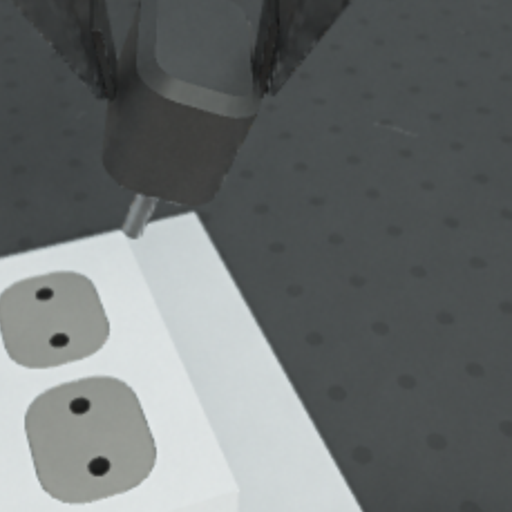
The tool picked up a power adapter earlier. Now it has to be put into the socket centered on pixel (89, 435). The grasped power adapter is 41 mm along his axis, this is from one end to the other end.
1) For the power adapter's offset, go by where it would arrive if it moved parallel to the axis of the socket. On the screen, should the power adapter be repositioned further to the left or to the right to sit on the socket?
It should be repositioned further to the left.
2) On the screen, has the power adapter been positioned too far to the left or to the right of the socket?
It has been positioned too far to the right.
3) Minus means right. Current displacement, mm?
-15.0 mm
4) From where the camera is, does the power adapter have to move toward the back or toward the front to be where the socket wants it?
front
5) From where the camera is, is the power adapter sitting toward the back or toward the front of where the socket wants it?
back
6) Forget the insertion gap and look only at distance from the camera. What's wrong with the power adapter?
Too far from the camera.
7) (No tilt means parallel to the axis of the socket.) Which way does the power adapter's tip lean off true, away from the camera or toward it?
Away
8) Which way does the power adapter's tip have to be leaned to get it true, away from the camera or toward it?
Toward
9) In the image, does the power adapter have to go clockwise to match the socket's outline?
No.
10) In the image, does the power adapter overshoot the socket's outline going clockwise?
Yes.
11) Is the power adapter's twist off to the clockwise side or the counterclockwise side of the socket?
clockwise
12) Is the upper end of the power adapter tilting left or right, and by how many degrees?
Right, 20.0 degrees
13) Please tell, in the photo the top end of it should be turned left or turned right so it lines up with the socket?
left
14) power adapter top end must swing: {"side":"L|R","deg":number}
{"side":"L","deg":20.0}
